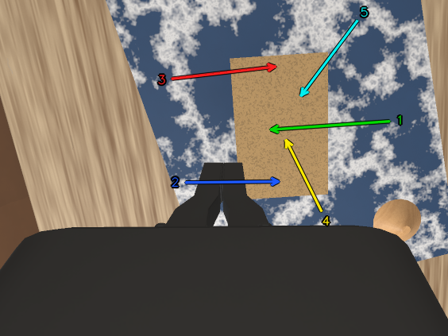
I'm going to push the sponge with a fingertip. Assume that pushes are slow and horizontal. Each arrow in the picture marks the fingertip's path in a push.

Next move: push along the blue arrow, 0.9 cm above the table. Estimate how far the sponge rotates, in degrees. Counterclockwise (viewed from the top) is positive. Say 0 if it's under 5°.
30
